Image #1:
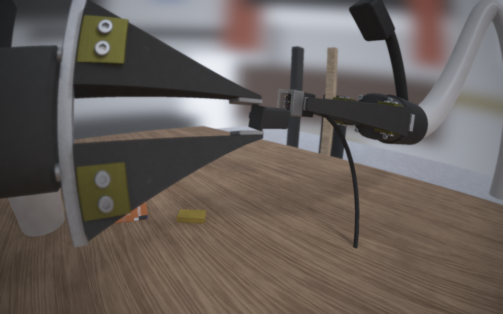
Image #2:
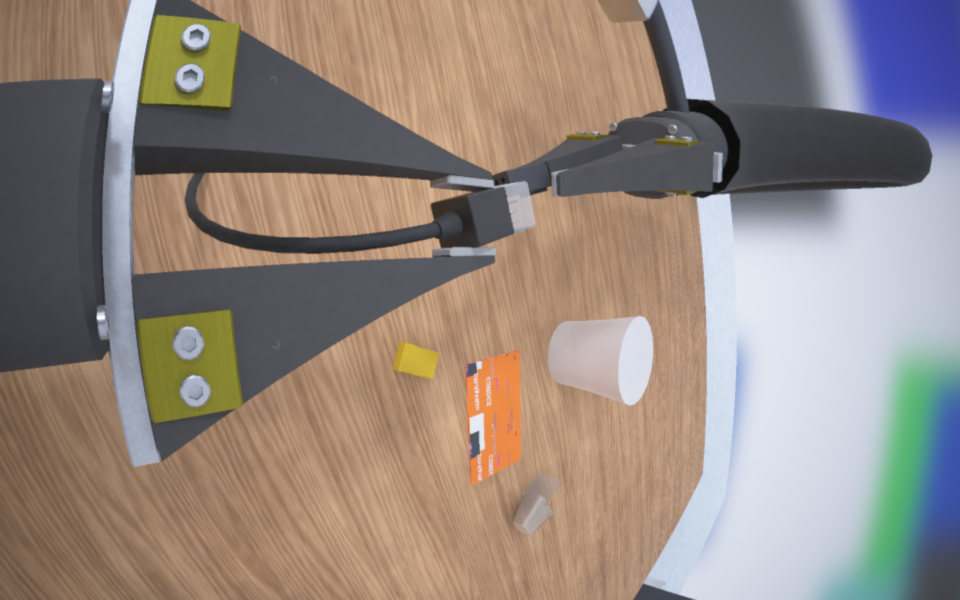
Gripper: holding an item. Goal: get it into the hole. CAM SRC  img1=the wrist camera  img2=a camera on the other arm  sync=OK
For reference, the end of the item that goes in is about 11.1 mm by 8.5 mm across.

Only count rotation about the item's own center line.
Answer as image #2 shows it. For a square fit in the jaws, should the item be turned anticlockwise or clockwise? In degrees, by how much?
17.3° clockwise
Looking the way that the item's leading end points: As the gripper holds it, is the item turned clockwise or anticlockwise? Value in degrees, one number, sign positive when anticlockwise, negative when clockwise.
-17.3
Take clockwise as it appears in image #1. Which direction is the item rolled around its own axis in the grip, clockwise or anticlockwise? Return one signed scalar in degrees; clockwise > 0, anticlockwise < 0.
17.3
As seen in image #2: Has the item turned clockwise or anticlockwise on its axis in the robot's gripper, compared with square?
Anticlockwise
